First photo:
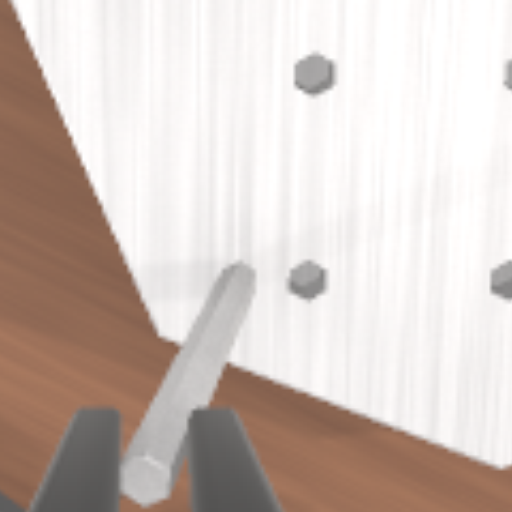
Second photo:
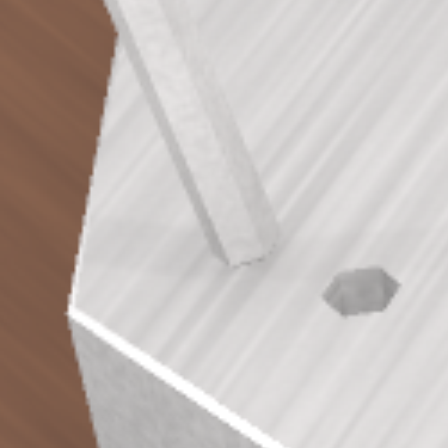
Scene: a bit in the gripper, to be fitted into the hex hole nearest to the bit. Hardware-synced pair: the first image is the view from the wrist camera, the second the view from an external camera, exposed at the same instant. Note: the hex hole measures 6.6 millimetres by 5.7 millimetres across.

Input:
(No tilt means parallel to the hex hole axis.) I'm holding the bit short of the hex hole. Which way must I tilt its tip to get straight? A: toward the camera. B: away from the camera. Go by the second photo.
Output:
B
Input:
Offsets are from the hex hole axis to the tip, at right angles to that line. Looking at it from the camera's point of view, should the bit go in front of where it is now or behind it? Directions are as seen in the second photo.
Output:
front
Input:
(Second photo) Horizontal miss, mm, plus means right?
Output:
-8 mm
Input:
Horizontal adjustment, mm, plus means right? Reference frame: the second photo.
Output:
8 mm
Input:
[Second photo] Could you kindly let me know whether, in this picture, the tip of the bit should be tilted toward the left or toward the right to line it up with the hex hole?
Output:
The tip should be tilted toward the left.
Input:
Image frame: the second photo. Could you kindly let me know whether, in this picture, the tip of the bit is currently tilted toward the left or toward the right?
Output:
The tip is tilted toward the right.
